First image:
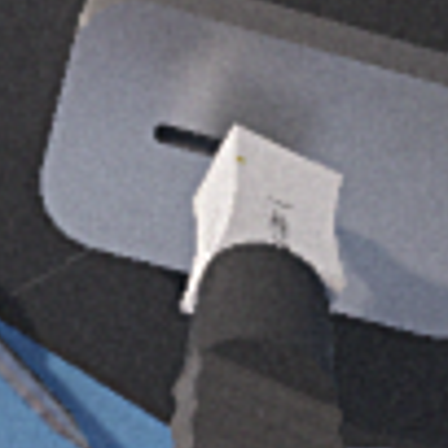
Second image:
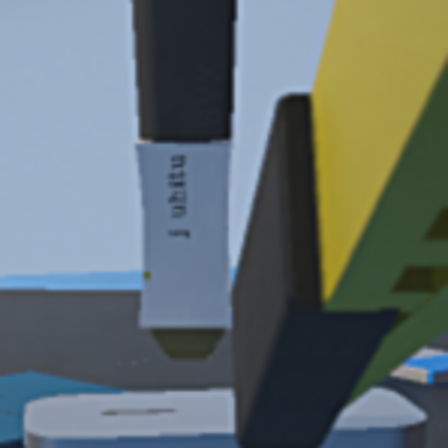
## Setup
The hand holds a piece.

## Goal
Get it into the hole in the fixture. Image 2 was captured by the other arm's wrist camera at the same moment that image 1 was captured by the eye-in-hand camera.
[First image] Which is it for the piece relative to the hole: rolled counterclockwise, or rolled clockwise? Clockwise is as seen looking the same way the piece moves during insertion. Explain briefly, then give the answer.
Across its tip, its midline runs from (244, 154) to (292, 177)
Matched to the hole, that would run from (243, 158) to (294, 172)
So it's rolled about 11° clockwise
So: clockwise

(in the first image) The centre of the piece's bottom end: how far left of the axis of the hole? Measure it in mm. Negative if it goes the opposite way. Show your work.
Tip at (268, 165), hole at (200, 143)
Gap along the axis ≈ 8.0 mm
Pushed straight in, it lands at (266, 148)
Its miss has a component of 65.8 px right
Scale that way ≈ 8.16 px/mm
Offset = 65.8 / 8.16 = 8.1 mm
So: -8.1

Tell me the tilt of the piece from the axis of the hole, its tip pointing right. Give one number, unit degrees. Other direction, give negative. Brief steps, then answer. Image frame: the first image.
Tip at (268, 165)
50 mm back along its center line: (260, 365)
If it were straight, that would be at (286, 300)
The difference has a component of 26.7 px left
At about 10.32 px/mm, that's 26.7 / 10.32 = 2.6 mm
Its back end leans asin(2.6 / 50) = 3° that way, so its tip points right
So: 3

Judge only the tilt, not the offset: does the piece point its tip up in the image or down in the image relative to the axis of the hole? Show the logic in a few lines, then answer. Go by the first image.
Tip at (268, 165)
50 mm back along its center line: (260, 365)
If it were straight, that would be at (286, 300)
The difference has a component of 66.2 px down in the image
At about 9.67 px/mm, that's 66.2 / 9.67 = 6.8 mm
Its back end leans asin(6.8 / 50) = 8° that way, so its tip points up in the image
So: up
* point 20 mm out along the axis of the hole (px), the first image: (201, 187)
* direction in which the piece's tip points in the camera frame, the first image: [0.00, -0.55, 0.83]
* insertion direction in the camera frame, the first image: [-0.05, -0.43, 0.90]
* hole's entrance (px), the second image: (139, 411)
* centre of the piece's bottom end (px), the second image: (187, 358)
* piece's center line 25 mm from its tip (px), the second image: (186, 201)
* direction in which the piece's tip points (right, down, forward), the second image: [0.03, 0.95, 0.31]
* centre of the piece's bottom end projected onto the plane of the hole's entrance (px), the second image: (188, 408)

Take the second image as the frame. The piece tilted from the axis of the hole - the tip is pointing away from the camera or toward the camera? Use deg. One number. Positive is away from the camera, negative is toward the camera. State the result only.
8

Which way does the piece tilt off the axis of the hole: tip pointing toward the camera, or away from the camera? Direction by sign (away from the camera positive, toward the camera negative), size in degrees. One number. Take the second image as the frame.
8

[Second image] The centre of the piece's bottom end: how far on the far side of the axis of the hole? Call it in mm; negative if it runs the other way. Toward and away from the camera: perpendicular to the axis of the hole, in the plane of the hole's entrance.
2.3

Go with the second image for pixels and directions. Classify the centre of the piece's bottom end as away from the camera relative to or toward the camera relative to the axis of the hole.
away
